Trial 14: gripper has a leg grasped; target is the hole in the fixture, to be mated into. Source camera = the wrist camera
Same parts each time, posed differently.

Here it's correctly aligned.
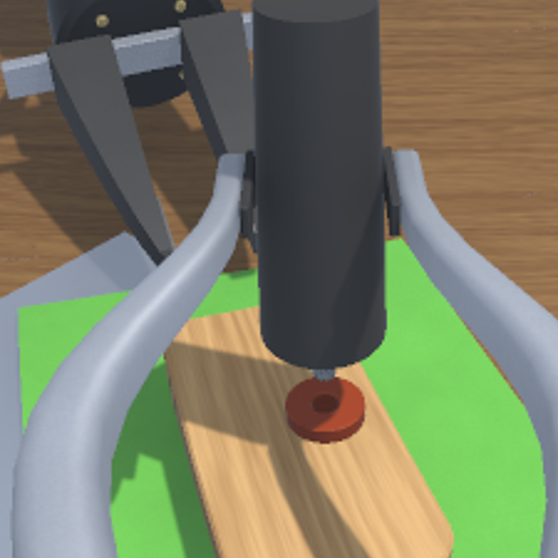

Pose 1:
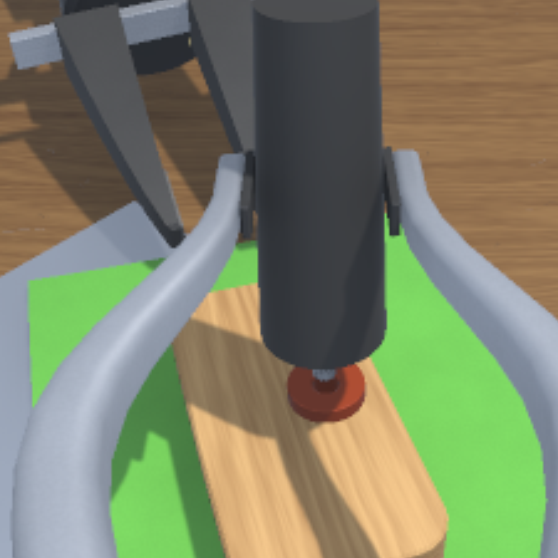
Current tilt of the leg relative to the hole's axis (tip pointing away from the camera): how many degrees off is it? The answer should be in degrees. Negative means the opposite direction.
-4

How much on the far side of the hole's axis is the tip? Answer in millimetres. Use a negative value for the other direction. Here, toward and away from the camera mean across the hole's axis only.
-5

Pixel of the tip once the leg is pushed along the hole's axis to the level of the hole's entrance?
x=325, y=397

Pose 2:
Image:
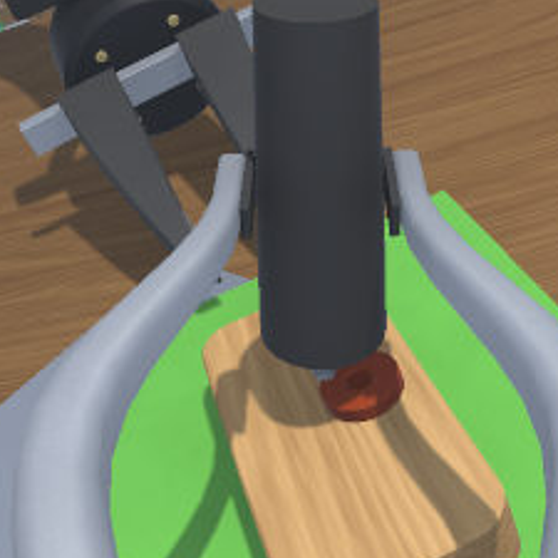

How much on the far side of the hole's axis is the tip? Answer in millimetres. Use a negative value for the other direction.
6

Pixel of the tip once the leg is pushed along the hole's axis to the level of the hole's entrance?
x=325, y=375
